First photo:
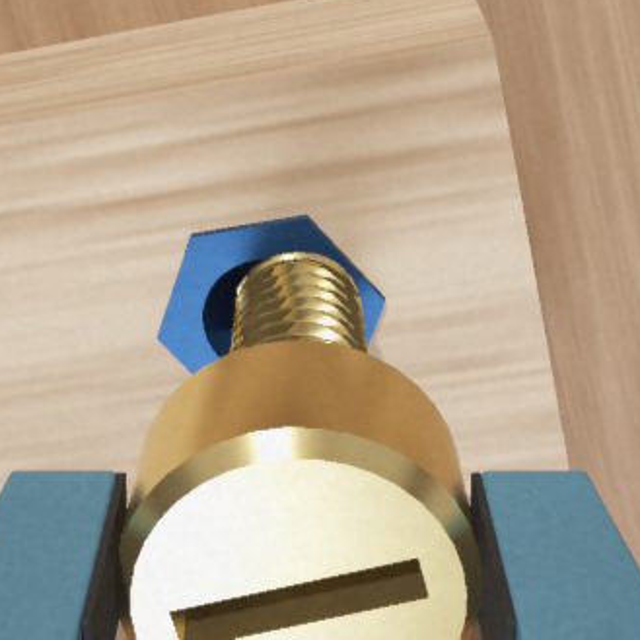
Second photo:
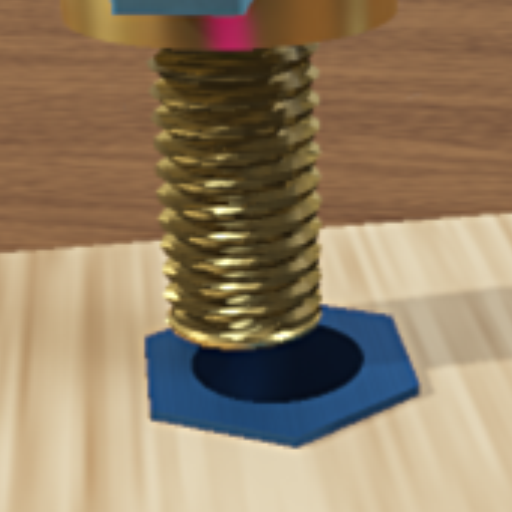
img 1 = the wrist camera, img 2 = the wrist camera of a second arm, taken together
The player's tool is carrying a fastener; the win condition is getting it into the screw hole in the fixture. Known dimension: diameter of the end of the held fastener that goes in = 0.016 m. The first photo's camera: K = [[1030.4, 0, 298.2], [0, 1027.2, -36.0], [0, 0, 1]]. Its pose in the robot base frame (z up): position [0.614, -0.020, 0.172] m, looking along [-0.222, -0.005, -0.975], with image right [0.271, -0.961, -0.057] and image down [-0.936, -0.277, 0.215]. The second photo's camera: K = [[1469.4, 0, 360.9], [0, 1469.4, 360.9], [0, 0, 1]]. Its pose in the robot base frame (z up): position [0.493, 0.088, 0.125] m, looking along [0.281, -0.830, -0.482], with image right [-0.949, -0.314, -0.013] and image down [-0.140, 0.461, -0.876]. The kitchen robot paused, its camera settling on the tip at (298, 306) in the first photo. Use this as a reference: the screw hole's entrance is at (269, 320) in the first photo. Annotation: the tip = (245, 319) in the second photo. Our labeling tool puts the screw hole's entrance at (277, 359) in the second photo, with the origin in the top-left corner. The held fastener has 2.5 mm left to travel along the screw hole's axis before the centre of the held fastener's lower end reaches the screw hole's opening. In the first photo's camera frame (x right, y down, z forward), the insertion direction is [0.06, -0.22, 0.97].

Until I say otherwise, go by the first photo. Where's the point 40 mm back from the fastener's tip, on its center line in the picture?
(298, 561)

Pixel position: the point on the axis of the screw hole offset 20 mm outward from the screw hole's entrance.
(253, 423)

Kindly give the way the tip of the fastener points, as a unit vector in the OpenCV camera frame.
[0.00, -0.22, 0.98]

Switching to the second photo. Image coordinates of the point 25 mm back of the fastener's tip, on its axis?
(233, 73)

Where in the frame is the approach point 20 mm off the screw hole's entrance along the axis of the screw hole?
(268, 169)

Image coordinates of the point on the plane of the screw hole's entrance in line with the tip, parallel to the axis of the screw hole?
(246, 341)

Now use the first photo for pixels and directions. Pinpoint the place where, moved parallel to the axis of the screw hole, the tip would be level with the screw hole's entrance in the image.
(299, 296)

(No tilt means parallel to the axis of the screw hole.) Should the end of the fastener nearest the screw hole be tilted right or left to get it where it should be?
right

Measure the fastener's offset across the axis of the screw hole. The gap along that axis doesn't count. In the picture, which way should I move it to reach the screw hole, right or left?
left

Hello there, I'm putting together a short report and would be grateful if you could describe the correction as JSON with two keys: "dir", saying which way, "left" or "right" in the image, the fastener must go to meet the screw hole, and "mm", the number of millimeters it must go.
{"dir": "left", "mm": 3}

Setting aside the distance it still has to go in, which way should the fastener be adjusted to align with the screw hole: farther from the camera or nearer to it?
Farther

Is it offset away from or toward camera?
Toward

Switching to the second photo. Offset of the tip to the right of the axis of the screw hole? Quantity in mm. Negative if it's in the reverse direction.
-3

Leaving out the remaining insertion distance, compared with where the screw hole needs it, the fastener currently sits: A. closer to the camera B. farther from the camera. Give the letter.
B

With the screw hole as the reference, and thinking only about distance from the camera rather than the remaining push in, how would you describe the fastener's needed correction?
Closer to the camera
